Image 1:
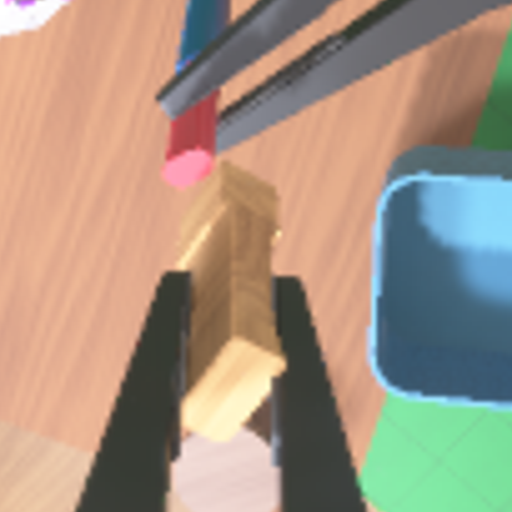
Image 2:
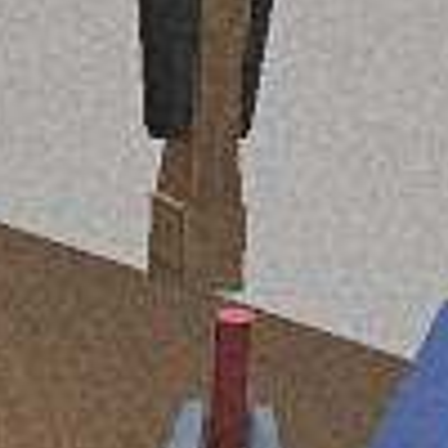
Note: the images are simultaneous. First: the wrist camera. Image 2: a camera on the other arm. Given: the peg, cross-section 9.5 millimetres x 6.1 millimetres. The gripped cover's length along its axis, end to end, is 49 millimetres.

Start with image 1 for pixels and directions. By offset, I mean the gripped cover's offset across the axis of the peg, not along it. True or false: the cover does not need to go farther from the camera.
True
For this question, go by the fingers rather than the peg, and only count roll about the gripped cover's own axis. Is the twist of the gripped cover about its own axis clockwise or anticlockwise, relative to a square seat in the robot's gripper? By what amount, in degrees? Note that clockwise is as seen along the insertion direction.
Clockwise, 30°
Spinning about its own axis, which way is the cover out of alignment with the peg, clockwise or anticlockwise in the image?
It's out anticlockwise.
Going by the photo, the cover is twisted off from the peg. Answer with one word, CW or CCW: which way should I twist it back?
CW
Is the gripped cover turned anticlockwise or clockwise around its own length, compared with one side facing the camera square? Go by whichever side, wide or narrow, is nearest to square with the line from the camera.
Clockwise
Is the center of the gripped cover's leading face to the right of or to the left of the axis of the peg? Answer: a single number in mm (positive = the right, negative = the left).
7.6
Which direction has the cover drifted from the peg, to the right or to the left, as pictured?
It has drifted to the right.
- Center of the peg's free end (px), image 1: (188, 168)
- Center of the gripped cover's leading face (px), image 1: (228, 204)
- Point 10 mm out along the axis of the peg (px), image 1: (184, 197)
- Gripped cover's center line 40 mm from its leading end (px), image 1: (229, 350)
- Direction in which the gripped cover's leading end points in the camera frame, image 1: [-0.01, -0.44, 0.90]
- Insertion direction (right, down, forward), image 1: [0.03, -0.44, 0.90]
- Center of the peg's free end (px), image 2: (234, 315)
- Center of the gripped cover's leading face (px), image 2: (194, 284)
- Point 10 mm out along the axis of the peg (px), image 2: (239, 257)
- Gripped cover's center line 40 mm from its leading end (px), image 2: (205, 35)
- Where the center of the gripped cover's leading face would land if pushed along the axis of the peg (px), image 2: (191, 317)
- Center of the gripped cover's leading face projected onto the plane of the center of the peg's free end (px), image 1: (229, 187)
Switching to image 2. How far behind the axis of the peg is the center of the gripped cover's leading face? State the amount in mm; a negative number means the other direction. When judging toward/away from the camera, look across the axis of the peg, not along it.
-4.1
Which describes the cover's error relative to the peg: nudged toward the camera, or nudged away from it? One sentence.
It's nudged toward the camera.
